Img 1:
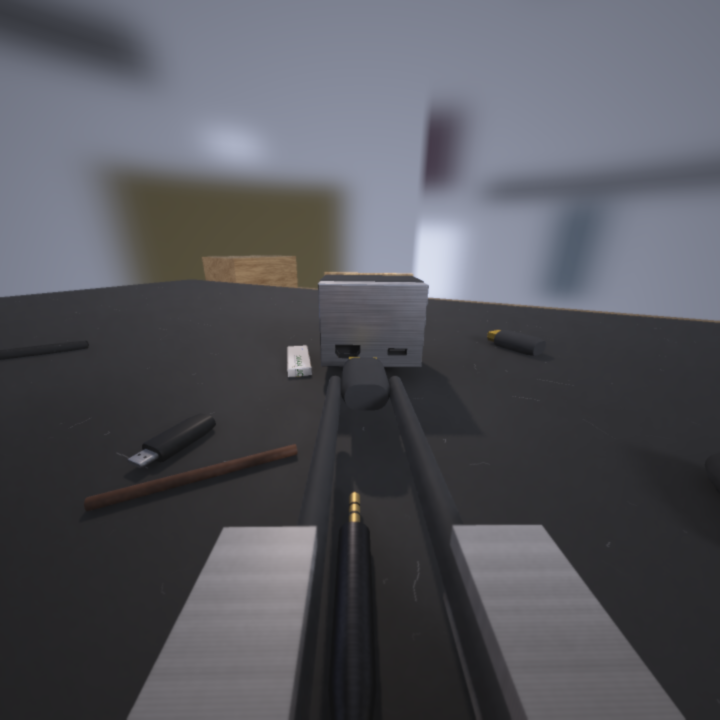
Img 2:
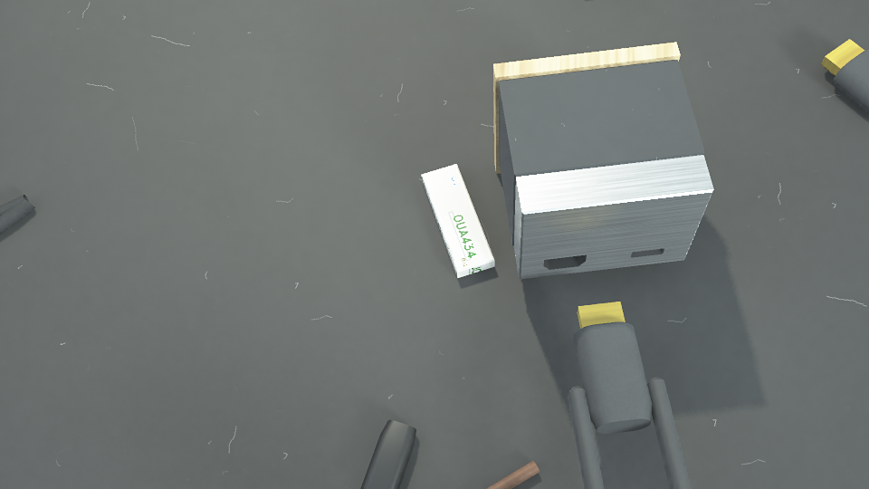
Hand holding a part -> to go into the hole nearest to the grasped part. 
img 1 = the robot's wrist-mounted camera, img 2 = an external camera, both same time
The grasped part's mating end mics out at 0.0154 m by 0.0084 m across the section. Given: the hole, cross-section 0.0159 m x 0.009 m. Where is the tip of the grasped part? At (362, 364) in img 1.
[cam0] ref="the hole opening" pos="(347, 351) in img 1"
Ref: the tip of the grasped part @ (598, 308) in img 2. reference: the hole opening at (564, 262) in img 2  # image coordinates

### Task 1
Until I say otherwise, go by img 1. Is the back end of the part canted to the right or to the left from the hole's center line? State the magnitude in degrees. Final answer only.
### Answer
Right, 0.2°
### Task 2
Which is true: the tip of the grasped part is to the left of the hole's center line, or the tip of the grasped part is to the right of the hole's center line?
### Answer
Right
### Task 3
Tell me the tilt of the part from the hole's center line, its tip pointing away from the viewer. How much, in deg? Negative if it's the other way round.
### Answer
3.7
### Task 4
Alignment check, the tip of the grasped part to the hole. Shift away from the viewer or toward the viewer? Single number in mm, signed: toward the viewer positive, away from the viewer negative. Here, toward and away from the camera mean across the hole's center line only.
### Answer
0.8
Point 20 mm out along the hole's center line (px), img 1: (346, 363)
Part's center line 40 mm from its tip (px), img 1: (365, 392)
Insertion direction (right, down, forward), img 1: [-0.02, -0.36, 0.93]
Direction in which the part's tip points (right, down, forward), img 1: [-0.02, -0.30, 0.95]
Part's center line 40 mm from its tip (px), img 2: (620, 412)
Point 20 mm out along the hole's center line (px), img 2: (573, 311)
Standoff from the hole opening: 19.8 mm
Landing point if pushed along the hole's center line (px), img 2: (588, 260)
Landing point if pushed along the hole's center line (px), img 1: (361, 352)
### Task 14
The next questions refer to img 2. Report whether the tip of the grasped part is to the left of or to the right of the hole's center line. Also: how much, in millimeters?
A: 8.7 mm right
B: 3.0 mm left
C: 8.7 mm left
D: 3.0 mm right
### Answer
A
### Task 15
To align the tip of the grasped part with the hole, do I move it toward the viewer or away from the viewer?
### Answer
Toward
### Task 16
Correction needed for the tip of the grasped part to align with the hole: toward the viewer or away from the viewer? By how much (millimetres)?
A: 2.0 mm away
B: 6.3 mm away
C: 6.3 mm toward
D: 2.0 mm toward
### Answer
D
